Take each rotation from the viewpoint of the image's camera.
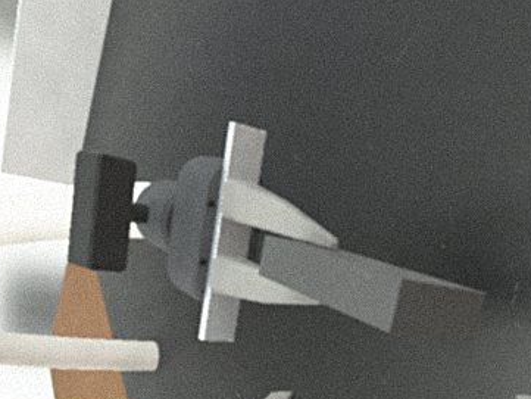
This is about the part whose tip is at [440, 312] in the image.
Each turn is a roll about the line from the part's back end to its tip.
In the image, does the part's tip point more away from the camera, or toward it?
toward
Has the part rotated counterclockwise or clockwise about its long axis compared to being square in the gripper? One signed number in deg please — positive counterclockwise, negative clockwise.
-2
